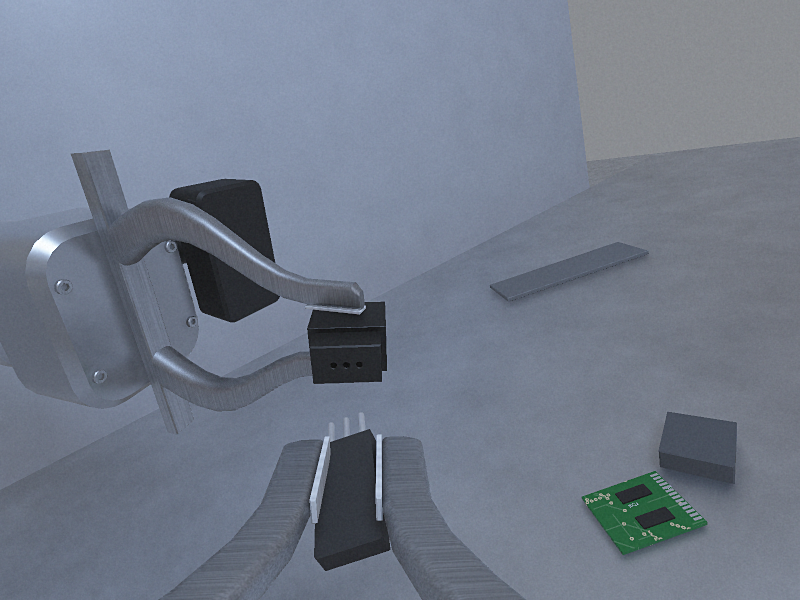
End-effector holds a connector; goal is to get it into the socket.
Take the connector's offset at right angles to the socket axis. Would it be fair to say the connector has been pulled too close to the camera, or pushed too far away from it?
pulled

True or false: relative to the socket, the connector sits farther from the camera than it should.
False

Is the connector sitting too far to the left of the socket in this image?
No

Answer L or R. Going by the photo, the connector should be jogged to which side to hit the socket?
L

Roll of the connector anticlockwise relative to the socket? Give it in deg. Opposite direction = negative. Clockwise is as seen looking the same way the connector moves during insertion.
18

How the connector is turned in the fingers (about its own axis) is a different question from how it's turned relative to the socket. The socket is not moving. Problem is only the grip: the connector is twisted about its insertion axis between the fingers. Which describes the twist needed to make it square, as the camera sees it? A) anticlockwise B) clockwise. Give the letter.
B

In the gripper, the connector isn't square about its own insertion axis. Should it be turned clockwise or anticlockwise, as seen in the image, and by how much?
clockwise, 17°

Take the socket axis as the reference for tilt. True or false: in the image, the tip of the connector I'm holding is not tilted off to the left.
False

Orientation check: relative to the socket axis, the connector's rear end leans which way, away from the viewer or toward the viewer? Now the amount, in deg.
away, 5 degrees

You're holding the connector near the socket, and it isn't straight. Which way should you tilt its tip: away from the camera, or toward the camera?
away

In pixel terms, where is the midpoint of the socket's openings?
[346, 365]

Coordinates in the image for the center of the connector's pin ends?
[346, 419]

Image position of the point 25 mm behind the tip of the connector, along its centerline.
[351, 528]

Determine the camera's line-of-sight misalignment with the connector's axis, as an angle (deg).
46 degrees

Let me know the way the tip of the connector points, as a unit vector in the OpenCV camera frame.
[-0.13, -0.50, 0.86]

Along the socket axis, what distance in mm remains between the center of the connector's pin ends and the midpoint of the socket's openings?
23 mm

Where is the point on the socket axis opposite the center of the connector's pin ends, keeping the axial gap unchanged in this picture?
[339, 424]
